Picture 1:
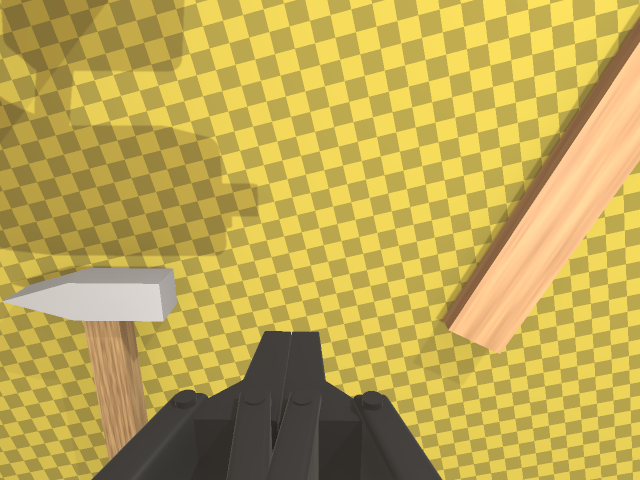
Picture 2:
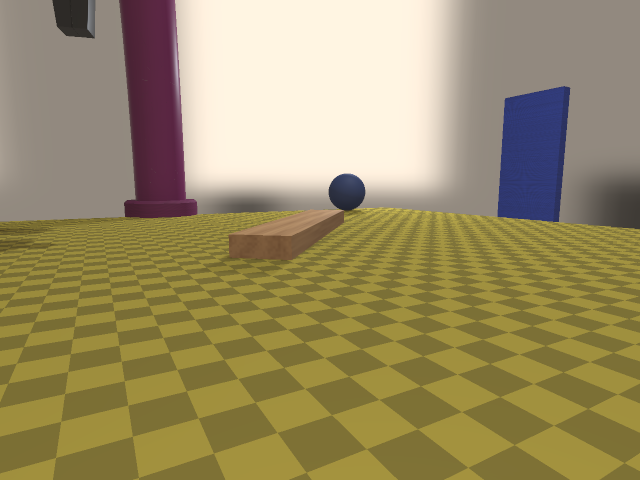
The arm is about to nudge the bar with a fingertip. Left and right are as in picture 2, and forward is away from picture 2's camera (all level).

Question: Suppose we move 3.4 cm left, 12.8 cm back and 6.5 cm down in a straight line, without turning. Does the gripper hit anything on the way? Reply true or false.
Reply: false
